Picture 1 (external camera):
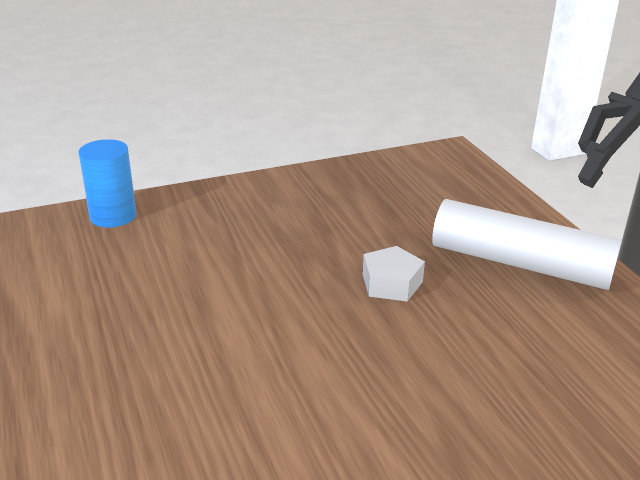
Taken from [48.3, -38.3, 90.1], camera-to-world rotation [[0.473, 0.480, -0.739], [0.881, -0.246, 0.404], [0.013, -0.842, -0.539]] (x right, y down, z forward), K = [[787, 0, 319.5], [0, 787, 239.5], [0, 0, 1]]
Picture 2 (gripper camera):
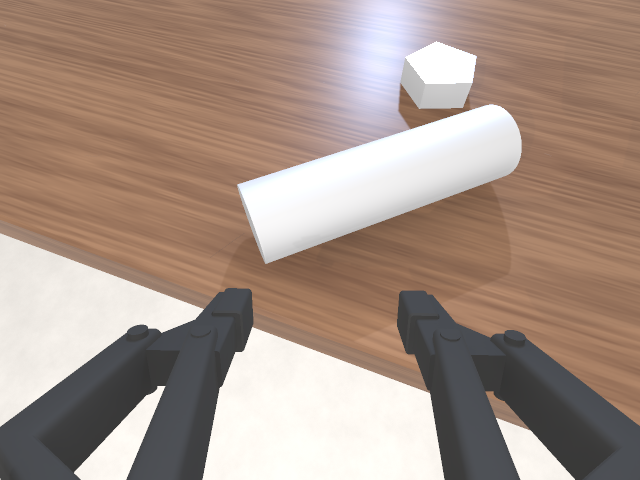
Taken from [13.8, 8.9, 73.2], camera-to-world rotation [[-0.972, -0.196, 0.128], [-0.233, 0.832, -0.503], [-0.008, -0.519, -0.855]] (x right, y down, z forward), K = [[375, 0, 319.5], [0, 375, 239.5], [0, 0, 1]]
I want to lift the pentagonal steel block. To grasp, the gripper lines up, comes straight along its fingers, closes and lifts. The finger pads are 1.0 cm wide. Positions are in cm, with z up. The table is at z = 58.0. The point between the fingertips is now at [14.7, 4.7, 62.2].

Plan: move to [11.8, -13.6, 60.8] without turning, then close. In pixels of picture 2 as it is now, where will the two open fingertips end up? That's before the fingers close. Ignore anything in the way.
[407, 34] and [486, 34]

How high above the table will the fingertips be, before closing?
2.8 cm

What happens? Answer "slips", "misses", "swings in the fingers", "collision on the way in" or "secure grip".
misses
